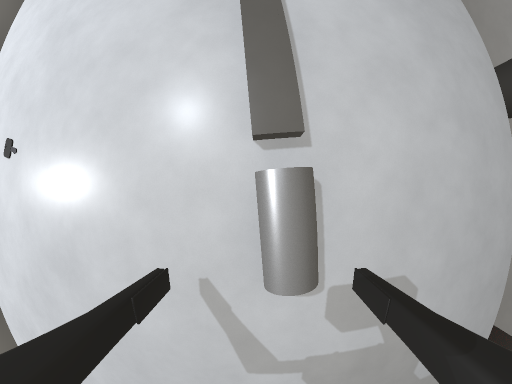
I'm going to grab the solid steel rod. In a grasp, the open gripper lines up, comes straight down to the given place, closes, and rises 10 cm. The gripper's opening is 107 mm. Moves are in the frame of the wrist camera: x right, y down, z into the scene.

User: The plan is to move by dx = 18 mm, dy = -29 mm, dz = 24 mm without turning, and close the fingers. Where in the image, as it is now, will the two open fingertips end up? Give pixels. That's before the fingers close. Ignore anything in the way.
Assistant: [206, 225] and [365, 222]

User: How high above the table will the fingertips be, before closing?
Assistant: 12 mm

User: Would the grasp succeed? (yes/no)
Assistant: yes

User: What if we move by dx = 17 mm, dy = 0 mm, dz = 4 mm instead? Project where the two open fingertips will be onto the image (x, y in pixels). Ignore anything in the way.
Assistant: [198, 278] and [374, 273]

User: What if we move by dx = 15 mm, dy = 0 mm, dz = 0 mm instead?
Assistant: [193, 280] and [374, 275]

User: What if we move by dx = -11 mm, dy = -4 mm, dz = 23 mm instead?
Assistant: [166, 260] and [324, 262]

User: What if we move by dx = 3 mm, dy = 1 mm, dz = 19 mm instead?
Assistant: [183, 269] and [345, 269]

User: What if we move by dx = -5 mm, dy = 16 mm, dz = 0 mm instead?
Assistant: [164, 301] and [342, 303]

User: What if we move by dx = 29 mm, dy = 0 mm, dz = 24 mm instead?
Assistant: [223, 268] and [375, 262]
